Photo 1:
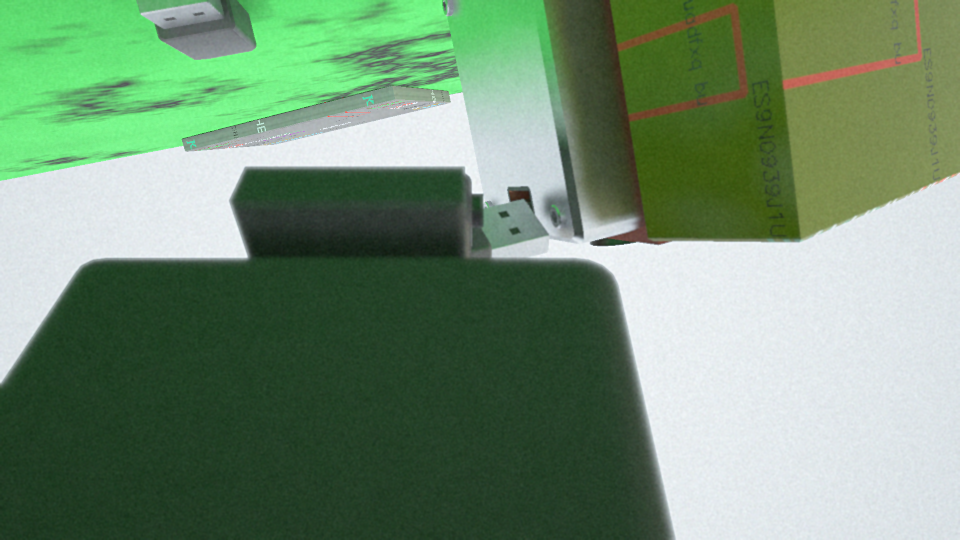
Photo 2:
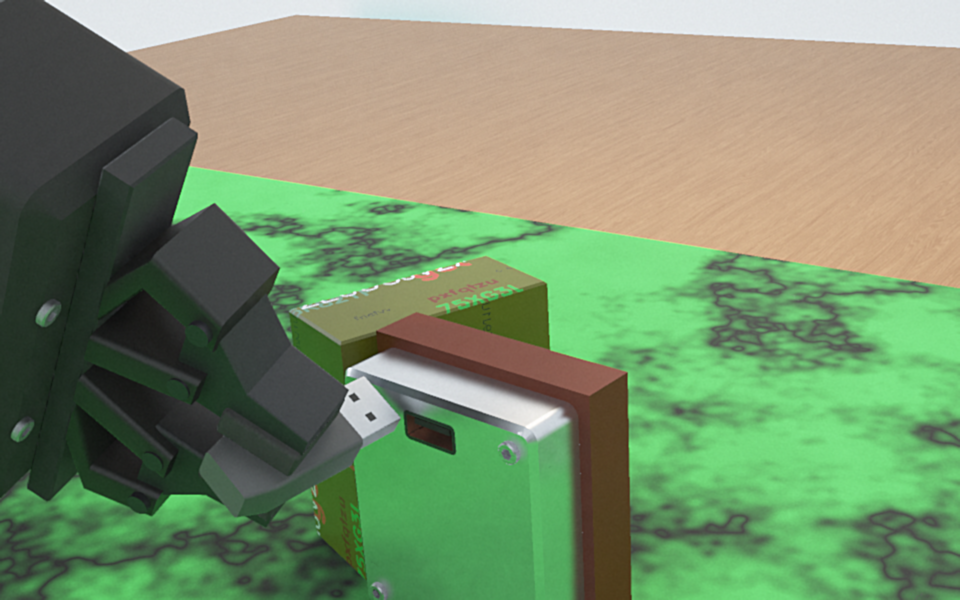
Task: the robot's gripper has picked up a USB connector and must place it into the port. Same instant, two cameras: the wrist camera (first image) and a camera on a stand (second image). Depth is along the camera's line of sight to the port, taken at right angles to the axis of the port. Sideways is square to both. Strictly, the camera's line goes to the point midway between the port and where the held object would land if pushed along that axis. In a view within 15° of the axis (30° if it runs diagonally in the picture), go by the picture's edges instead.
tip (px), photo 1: [536, 225]
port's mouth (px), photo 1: [520, 201]
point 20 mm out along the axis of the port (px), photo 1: [429, 222]
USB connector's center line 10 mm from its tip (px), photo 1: [488, 236]
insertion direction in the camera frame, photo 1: [0.93, -0.24, 0.26]
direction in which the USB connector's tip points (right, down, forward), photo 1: [0.93, -0.24, 0.26]
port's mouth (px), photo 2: [429, 432]
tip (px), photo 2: [379, 403]
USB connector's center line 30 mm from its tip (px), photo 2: [263, 463]
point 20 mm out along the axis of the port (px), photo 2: [356, 473]
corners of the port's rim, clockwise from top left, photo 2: [406, 413], [451, 429], [453, 451], [408, 434]
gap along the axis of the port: 2.0 mm
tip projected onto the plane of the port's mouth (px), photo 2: [386, 399]
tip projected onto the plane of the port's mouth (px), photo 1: [545, 222]

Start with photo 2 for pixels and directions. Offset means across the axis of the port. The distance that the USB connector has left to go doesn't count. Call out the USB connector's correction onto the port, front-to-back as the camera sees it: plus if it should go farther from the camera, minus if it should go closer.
-7.3 mm

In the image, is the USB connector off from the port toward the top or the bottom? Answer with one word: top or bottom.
top

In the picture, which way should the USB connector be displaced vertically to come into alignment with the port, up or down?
Down

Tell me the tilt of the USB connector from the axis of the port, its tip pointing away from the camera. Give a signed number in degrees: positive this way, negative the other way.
0.0

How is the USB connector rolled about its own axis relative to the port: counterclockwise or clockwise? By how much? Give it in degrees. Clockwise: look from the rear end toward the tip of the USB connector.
clockwise, 34.6°

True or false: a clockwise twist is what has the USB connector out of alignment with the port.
True

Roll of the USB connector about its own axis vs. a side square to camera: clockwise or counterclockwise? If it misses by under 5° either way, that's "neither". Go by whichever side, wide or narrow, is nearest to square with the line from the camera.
counterclockwise
